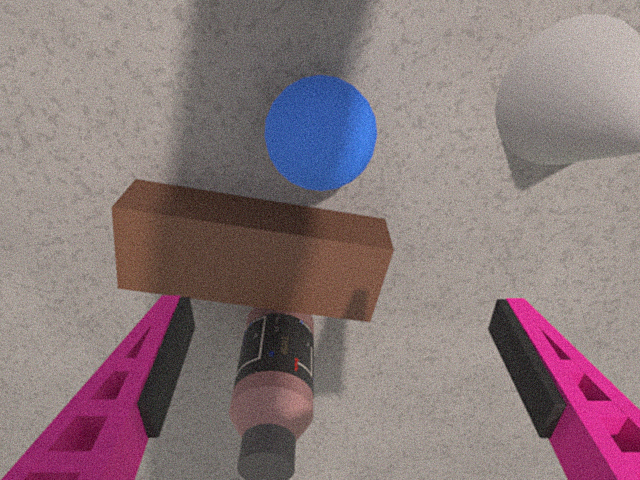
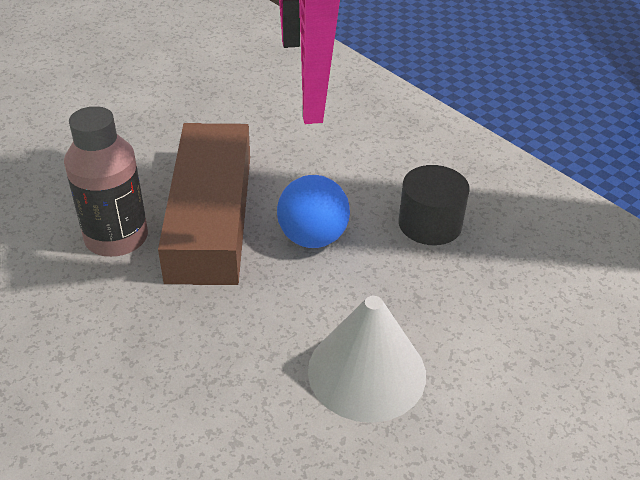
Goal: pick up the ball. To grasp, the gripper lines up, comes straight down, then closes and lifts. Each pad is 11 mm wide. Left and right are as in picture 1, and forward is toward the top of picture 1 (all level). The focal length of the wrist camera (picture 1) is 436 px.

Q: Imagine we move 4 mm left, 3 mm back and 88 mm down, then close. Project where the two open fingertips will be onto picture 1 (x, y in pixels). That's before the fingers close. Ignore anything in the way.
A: (232, 180) and (410, 182)

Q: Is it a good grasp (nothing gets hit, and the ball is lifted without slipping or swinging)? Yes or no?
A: No
